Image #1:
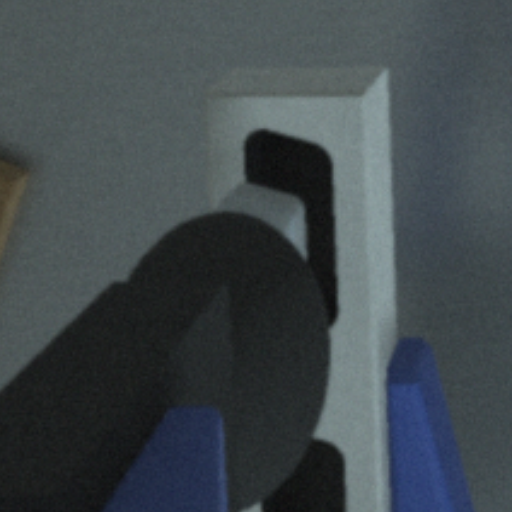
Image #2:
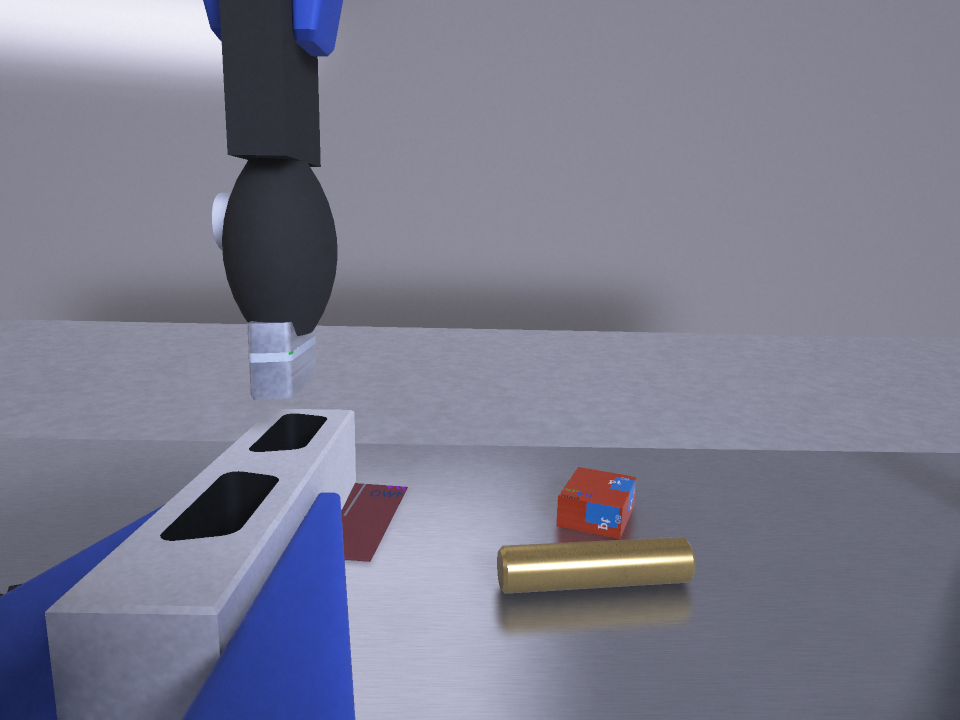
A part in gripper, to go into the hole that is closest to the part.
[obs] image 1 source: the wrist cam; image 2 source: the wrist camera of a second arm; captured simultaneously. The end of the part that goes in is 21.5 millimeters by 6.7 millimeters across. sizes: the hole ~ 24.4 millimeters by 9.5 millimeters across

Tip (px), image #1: (276, 282)
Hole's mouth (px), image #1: (291, 239)
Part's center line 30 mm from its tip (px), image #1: (207, 381)
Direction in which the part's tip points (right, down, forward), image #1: [-0.02, -0.18, 0.98]
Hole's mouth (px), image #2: (292, 431)
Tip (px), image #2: (287, 386)
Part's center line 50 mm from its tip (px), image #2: (276, 97)
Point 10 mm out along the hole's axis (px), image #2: (290, 379)
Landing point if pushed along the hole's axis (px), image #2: (289, 434)
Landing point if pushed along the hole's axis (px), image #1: (293, 258)

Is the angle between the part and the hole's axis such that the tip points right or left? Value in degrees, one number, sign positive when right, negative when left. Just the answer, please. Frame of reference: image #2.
0

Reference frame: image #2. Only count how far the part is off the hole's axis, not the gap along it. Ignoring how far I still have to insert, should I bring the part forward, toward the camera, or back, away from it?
I should bring it back.

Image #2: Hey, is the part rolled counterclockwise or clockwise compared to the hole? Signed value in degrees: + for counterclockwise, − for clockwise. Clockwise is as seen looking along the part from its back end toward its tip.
0

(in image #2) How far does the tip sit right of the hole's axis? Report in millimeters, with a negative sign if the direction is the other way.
-0.5

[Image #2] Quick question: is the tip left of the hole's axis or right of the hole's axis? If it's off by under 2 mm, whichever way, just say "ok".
ok

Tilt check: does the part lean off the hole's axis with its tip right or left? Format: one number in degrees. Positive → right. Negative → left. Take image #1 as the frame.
0
